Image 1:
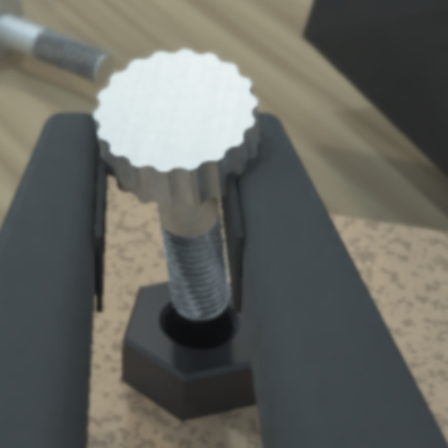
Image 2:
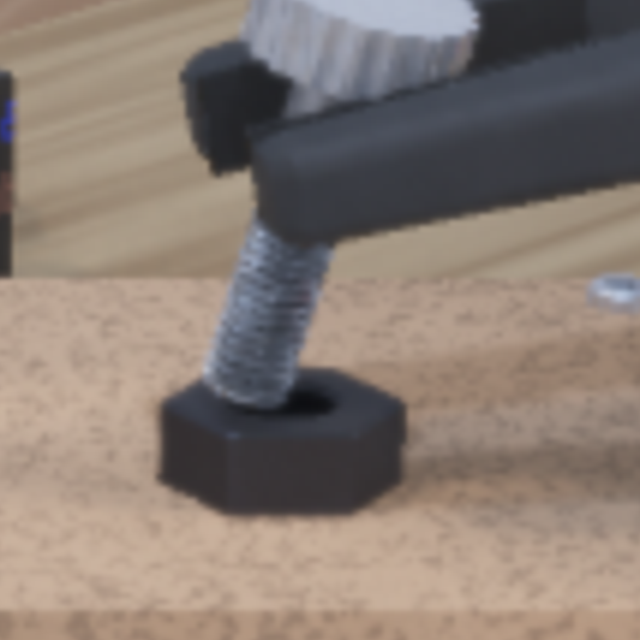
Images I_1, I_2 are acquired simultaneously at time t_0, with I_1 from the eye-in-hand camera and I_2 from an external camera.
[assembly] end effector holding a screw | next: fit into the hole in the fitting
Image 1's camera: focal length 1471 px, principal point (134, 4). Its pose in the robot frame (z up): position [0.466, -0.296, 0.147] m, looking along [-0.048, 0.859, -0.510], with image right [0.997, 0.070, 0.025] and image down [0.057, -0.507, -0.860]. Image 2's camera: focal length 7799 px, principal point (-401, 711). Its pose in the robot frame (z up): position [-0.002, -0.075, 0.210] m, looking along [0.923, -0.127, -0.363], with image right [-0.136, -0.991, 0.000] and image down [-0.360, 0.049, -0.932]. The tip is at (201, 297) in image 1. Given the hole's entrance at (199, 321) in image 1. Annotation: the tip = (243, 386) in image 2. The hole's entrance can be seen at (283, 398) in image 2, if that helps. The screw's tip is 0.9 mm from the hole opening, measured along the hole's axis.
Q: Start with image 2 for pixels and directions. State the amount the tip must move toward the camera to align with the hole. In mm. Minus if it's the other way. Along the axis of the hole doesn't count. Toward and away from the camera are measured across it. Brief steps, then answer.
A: Image 2: tip at (243, 386), hole at (283, 398)
Image 1: tip at (201, 297), hole at (199, 321)
Let g be the gap along the axis, d the offset away from image 2's camera, and s the offset to the right in image 2
s ≈ -2.6 mm
In image 2 it looks 0.7 mm out along the axis: 0.95 g + 0.32 d = 0.7
In image 1 it looks 0.1 mm across the axis (right is positive): 0.98 d - 0.21 s = 0.1
Solving: g = 0.9 mm, d = -0.5 mm
So: -0.5
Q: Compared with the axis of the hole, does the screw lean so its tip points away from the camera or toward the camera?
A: away
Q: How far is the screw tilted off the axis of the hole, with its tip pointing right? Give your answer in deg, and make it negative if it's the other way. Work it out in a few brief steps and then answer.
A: Tip at (243, 386)
20 mm back along its center line: (332, 112)
If it were straight, that would be at (253, 94)
The difference has a component of 79.5 px right
At about 15.68 px/mm, that's 79.5 / 15.68 = 5.1 mm
Its rear end leans asin(5.1 / 20) = 15° that way, so its tip points left
So: -15
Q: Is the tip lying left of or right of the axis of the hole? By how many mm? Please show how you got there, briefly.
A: Tip at (243, 386), hole at (283, 398)
Gap along the axis ≈ 0.9 mm
Pushed straight in, it lands at (243, 399)
Its miss has a component of 39.5 px left
Scale that way ≈ 15.42 px/mm
Offset = 39.5 / 15.42 = 2.6 mm
So: left, 2.6 mm
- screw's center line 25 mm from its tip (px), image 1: (178, 135)
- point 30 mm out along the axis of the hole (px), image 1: (214, 71)
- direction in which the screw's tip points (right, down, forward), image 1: [0.11, 0.72, 0.69]
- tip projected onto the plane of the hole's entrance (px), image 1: (200, 303)
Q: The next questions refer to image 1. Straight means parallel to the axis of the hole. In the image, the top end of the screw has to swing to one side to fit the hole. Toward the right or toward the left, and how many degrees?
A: Toward the right, 7°
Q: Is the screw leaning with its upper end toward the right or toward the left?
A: Its upper end is leaning toward the left.
